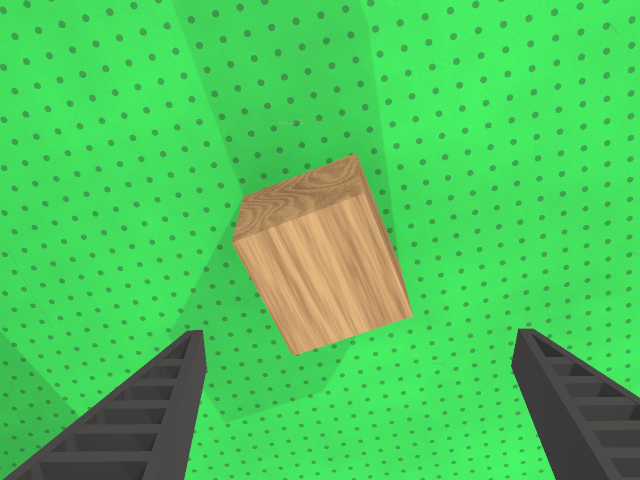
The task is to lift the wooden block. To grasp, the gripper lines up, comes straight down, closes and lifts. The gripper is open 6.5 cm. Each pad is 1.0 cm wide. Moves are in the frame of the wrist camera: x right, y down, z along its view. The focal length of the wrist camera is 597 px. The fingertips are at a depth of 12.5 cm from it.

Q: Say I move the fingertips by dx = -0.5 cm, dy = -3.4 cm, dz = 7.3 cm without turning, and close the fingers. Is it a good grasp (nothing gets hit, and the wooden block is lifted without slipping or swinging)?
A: No.

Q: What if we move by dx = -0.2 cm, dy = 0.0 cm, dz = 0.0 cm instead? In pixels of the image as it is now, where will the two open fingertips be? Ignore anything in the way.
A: (196, 351) and (505, 349)

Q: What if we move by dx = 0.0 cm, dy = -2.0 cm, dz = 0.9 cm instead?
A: (212, 254) and (501, 253)

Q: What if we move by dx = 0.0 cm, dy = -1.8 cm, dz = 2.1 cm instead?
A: (221, 260) and (486, 259)

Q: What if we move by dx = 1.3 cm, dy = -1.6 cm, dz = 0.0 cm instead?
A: (268, 272) and (577, 271)

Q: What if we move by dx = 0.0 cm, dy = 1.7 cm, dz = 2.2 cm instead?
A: (223, 400) and (487, 398)

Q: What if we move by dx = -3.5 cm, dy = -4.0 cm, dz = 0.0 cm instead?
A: (38, 160) and (349, 159)

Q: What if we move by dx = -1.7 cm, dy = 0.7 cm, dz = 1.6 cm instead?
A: (145, 365) and (420, 363)
